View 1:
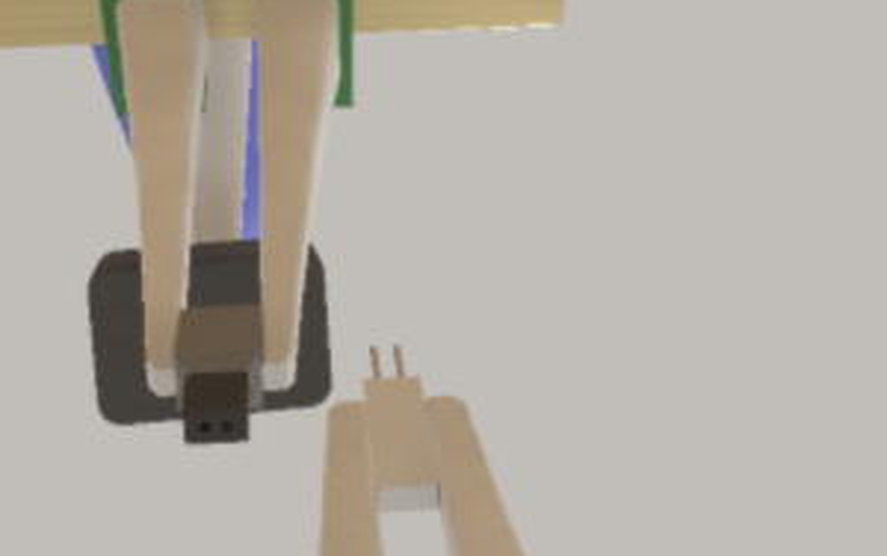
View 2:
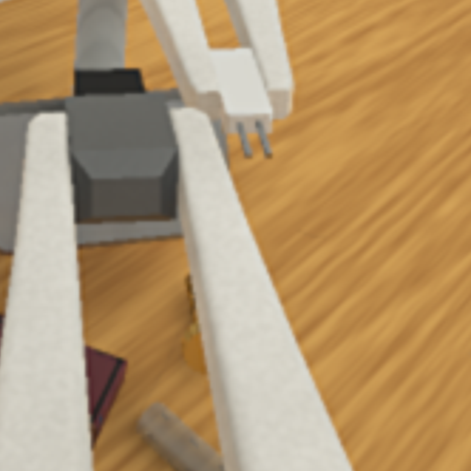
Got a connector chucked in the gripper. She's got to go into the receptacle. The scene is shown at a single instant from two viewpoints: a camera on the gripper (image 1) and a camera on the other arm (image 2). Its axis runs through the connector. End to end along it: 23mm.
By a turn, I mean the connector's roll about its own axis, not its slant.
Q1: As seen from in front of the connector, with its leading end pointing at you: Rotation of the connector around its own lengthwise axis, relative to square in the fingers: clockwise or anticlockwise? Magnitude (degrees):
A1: 0°
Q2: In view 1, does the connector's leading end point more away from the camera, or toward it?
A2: away
